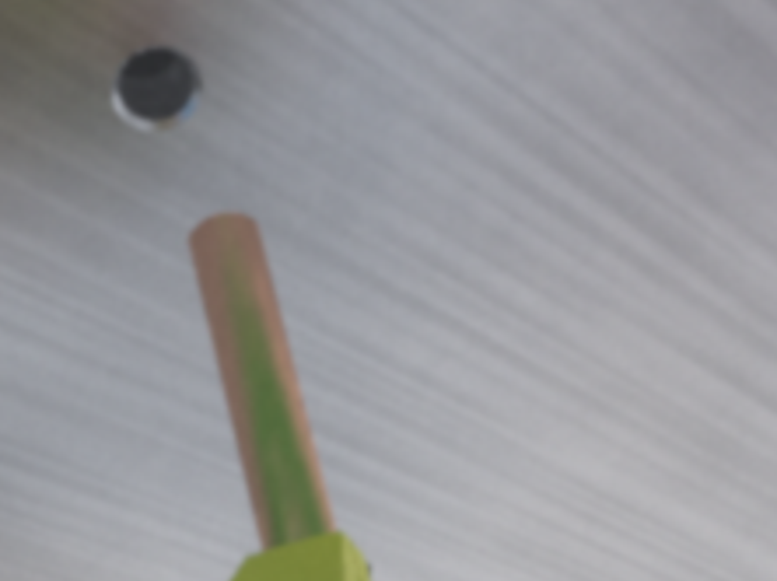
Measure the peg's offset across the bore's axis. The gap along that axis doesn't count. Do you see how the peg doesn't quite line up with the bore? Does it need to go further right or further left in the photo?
It needs to go further left.

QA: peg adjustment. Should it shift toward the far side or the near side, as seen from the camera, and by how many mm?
Near side, 4 mm

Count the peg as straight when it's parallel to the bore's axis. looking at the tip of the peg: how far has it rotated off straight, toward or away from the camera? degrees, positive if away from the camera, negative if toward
-17°

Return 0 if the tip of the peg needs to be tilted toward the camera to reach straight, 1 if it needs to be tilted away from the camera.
1

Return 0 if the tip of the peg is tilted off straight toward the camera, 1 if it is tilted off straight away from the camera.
0
